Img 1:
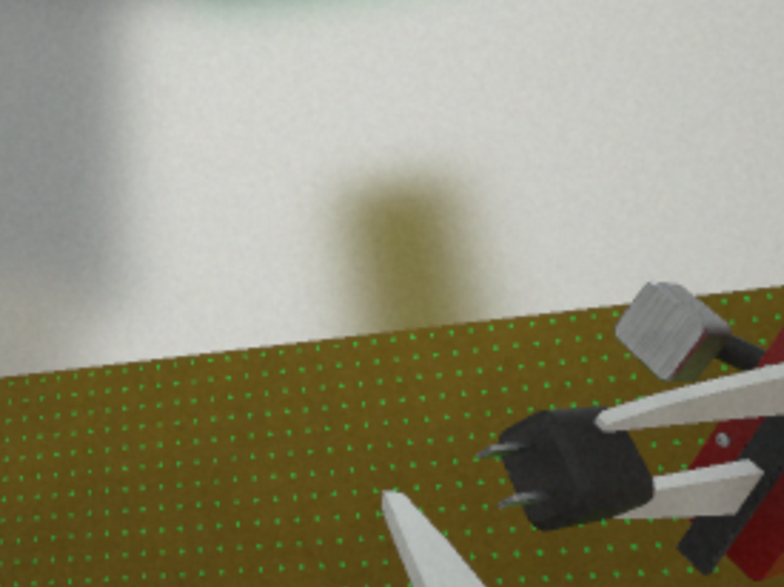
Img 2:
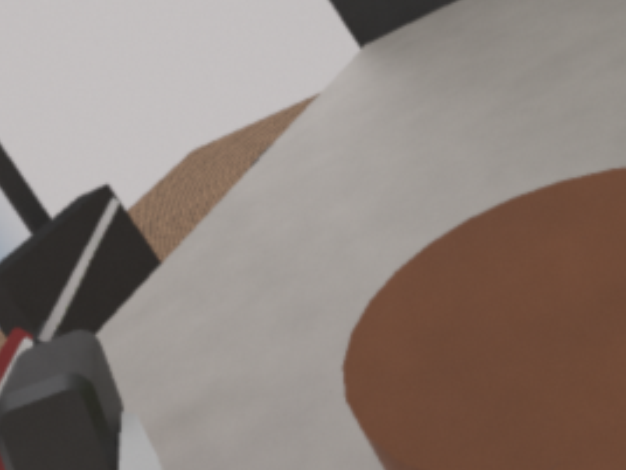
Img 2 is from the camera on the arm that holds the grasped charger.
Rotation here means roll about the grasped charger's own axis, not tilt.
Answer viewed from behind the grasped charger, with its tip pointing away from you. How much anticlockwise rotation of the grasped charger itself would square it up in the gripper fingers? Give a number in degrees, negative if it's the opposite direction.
-25

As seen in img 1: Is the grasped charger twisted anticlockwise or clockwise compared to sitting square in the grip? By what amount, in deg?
25° clockwise

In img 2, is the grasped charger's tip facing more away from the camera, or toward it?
away

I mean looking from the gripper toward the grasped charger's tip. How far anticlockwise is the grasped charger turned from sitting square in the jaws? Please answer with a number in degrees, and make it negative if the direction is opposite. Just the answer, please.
+25

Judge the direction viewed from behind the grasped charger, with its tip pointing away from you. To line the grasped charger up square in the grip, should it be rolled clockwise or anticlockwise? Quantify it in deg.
25° clockwise
